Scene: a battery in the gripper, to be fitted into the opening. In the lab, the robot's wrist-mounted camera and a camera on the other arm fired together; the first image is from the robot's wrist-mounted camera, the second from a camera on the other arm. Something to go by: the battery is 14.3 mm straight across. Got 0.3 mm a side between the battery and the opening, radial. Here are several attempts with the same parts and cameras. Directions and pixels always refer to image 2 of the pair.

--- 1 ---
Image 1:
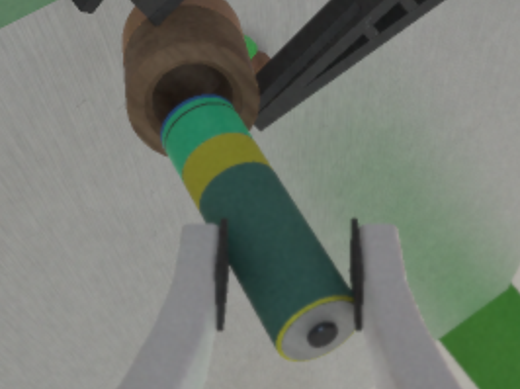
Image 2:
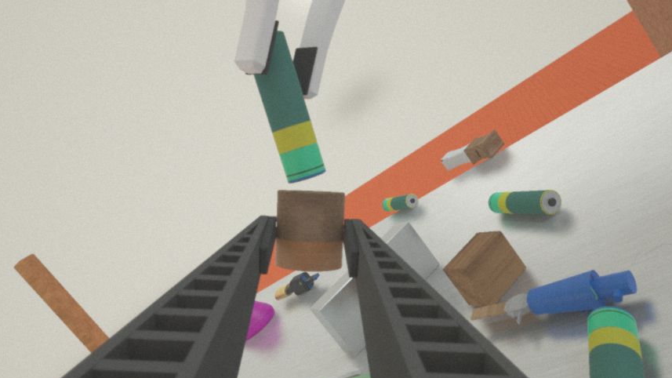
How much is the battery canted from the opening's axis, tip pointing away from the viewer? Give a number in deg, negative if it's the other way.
5
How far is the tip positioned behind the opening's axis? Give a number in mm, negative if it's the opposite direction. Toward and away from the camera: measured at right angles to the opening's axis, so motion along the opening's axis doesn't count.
1.0

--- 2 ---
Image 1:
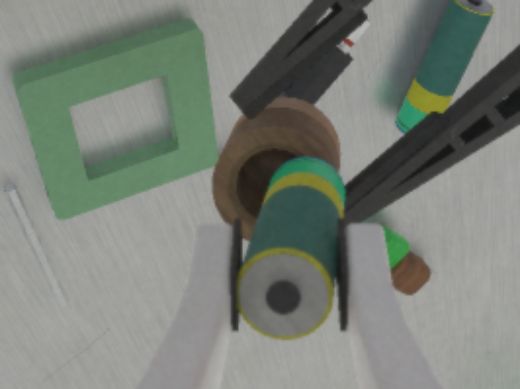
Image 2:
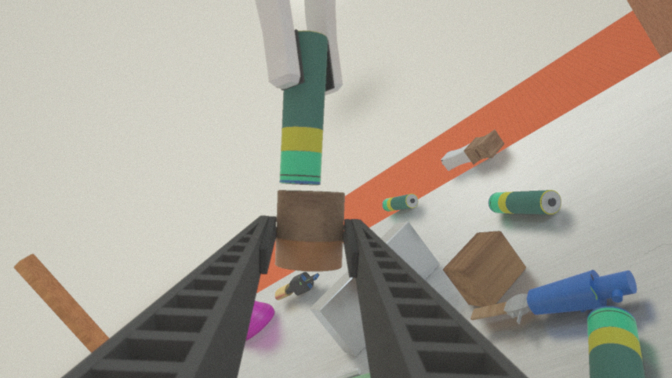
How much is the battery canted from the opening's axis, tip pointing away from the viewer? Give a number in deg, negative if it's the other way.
-1
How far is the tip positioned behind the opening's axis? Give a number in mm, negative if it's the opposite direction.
-4.8

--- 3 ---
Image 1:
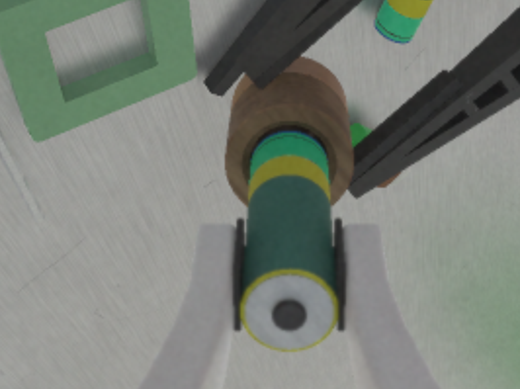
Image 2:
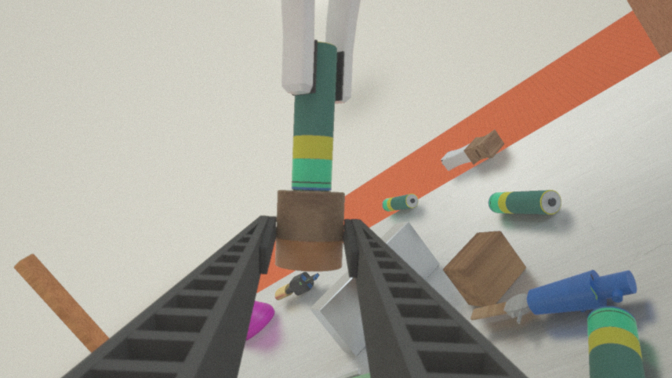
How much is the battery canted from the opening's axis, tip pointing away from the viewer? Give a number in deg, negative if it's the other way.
0
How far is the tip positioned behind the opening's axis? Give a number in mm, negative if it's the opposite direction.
0.0

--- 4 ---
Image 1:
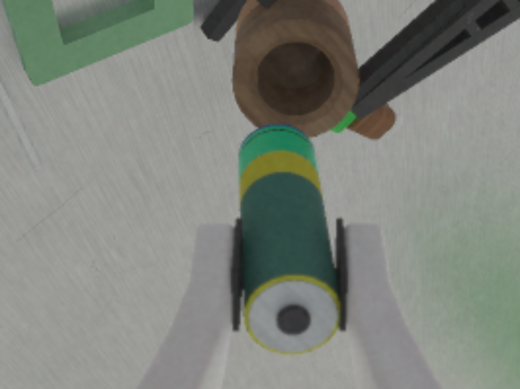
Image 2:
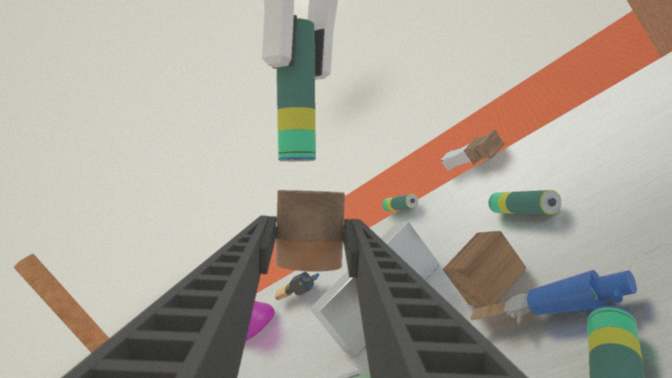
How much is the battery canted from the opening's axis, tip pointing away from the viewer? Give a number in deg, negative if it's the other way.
0
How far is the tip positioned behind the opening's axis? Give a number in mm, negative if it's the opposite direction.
9.6

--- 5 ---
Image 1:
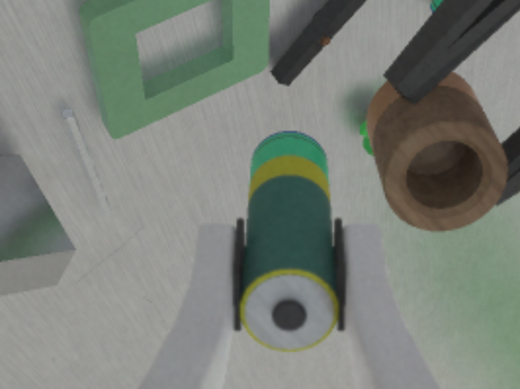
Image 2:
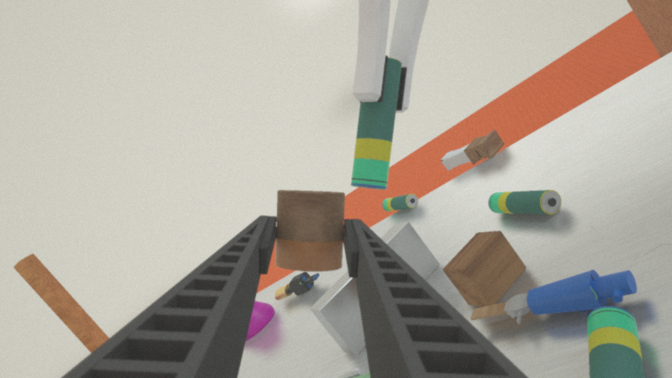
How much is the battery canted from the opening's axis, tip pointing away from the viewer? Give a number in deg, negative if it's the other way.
-1
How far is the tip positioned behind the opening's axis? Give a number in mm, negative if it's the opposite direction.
21.7
